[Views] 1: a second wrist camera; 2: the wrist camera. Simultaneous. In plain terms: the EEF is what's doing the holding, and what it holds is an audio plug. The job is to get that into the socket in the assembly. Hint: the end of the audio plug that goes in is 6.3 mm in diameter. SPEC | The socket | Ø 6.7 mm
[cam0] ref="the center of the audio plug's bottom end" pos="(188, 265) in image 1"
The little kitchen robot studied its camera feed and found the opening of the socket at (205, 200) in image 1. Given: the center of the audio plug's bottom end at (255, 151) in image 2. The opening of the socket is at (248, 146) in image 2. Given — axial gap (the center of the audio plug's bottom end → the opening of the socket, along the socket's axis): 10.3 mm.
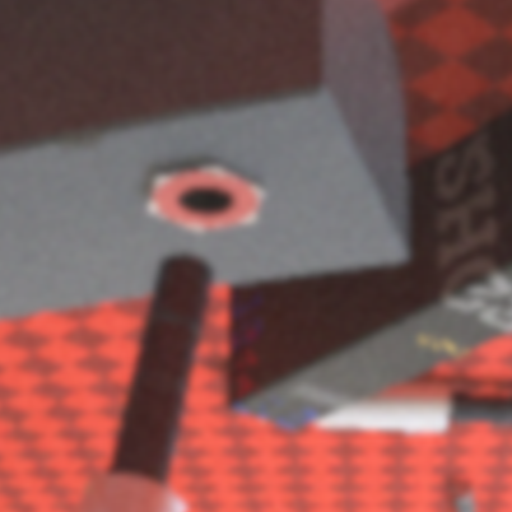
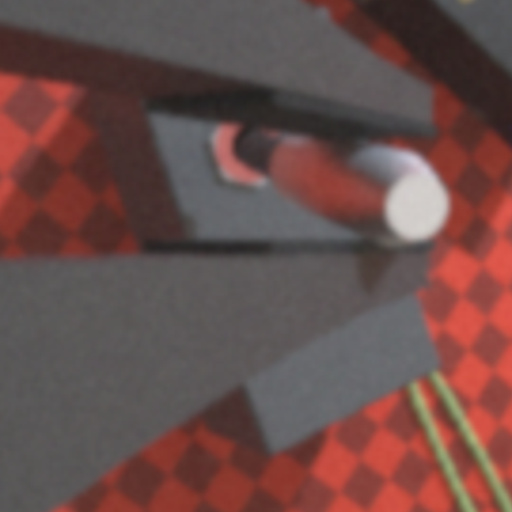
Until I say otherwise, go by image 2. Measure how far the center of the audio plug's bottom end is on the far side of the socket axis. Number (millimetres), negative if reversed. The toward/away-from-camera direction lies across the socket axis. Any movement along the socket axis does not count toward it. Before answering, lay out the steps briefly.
Image 2: tip at (255, 151), socket at (248, 146)
Image 1: tip at (188, 265), socket at (205, 200)
Let g be the gap along the axis, d the offset away from image 2's camera, and s the offset downward in image 2
s ≈ 1.0 mm
In image 2 it looks 0.9 mm out along the axis: 0.38 g + 0.93 d - 0.01 s = 0.9
In image 1 it looks 7.2 mm out along the axis: 0.85 g + 0.52 d + 0.11 s = 7.2
Solving: g = 10.3 mm, d = -3.2 mm
=> -3.2

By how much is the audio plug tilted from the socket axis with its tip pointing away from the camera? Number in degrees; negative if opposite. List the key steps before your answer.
Tip at (255, 151)
50 mm back along its center line: (352, 184)
If it were straight, that would be at (410, 125)
The difference has a component of 62.7 px toward the camera
At about 7.28 px/mm, that's 62.7 / 7.28 = 8.6 mm
Its tail end leans asin(8.6 / 50) = 10° that way, so its tip points away from the camera
=> +10

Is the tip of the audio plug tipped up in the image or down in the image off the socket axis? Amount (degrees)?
Up, 7°
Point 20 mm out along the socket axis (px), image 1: (199, 356)
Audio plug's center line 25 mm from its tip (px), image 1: (142, 458)
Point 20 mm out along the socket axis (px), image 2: (297, 137)
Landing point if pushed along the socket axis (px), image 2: (232, 155)
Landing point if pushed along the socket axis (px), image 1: (191, 186)

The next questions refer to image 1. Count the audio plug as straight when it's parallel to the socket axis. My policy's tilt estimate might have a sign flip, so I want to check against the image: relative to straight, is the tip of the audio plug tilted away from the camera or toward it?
The tip is tilted away from the camera.

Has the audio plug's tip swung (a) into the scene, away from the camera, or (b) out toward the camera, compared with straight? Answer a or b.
a

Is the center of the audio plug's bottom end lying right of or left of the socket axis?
Left
